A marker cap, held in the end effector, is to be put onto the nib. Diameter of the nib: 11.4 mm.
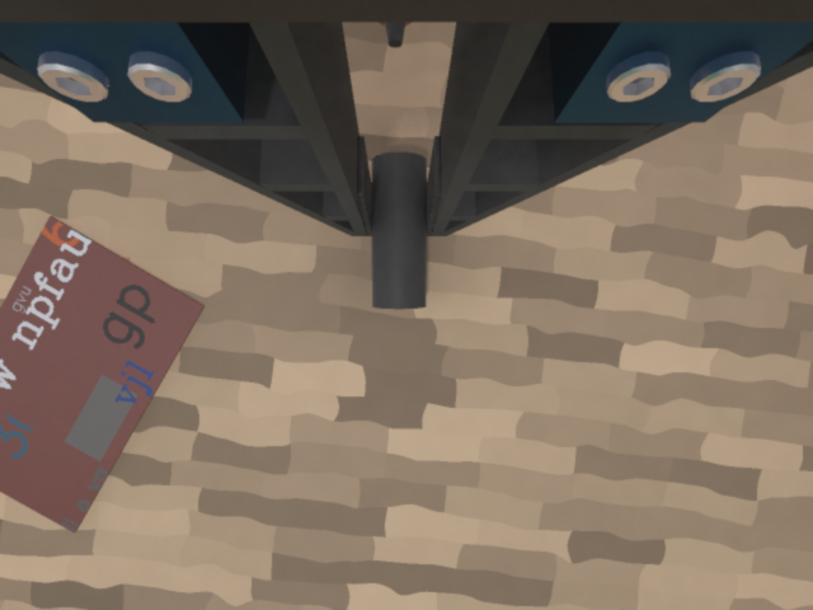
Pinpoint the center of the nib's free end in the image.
[395, 44]
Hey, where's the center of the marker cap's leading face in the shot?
[399, 159]
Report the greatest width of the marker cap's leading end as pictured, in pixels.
56 px
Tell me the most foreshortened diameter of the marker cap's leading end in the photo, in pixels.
16 px
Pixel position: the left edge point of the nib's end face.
[388, 43]
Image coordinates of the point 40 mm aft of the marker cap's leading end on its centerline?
[399, 301]
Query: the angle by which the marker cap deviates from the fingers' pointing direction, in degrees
103°
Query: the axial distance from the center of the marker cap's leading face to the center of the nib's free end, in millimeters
23.7 mm
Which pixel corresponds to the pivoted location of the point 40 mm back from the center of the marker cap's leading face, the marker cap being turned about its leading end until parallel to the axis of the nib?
[399, 301]
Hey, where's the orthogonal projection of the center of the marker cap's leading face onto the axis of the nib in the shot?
[395, 144]
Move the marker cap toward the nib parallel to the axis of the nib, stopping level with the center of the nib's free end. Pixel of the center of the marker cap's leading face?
[399, 72]
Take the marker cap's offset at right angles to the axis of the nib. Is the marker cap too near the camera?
No
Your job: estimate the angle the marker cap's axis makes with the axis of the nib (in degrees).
0°
